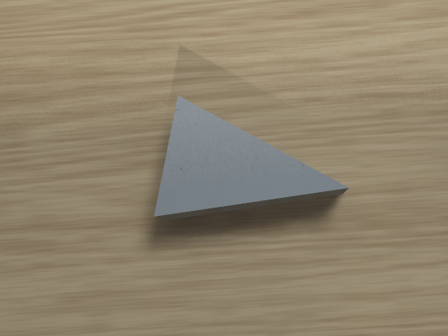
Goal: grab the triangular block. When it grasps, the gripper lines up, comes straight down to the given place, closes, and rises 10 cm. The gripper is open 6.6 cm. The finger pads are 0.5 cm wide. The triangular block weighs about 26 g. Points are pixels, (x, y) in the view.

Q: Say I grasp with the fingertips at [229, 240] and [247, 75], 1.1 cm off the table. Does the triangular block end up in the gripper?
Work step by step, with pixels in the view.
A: Way in: clear.
The fingers overlap it by 0.6 cm from their tips.
Width at the pads: 3.0 cm
Once gripped, the pads press on it about 20° from head-on.
Weight: about 26 g
Center of mass: [229, 170], 0.3 cm horizontally from the middle of where it's gripped
The pads can hold that.
Answer: Yes
